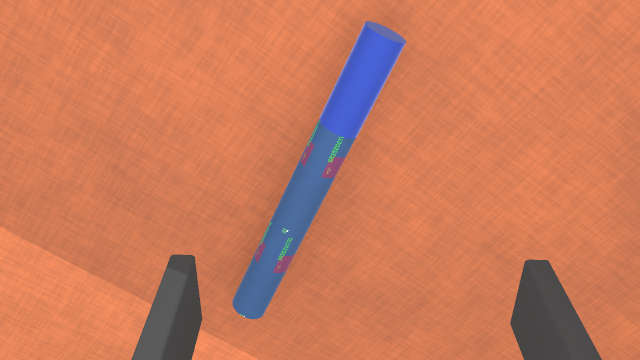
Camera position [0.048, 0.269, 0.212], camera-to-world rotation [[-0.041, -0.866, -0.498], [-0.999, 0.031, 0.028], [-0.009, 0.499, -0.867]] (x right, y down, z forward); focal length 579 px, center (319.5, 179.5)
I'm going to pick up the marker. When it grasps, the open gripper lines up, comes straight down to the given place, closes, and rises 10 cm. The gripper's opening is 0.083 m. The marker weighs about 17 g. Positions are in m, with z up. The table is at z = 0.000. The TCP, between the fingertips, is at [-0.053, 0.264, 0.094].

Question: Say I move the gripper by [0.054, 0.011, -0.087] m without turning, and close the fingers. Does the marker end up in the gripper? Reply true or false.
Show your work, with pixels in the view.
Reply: Open fingertips: [193, 2] and [432, 5]
Their height above the table: 0.007 m
Way in: clear.
The fingers overlap it by 0.009 m from their tips.
They only catch its edge, so the first finger pushes it aside.
Answer: false
